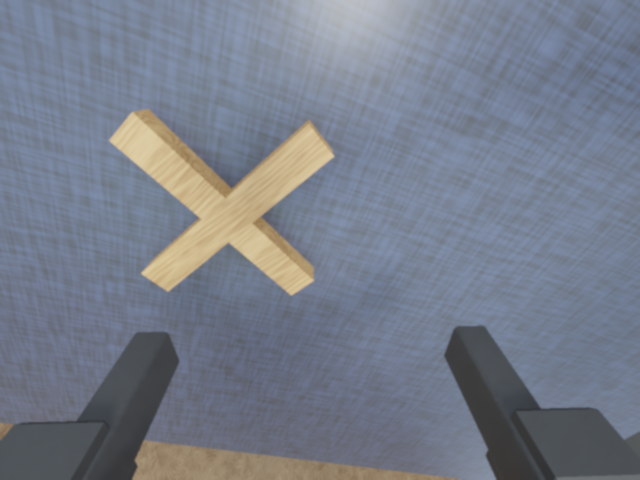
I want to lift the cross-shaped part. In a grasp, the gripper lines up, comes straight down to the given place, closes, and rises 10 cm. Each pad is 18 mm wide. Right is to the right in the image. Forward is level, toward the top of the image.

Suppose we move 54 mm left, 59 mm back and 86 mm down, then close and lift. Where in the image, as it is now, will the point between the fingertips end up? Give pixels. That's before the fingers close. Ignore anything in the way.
(241, 301)

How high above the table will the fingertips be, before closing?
11 mm

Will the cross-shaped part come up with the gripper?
No.

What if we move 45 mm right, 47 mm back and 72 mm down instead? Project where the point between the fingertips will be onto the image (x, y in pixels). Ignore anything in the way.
(378, 300)

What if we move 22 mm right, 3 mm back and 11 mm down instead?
(366, 325)

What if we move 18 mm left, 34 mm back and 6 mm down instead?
(274, 384)

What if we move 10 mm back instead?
(313, 362)
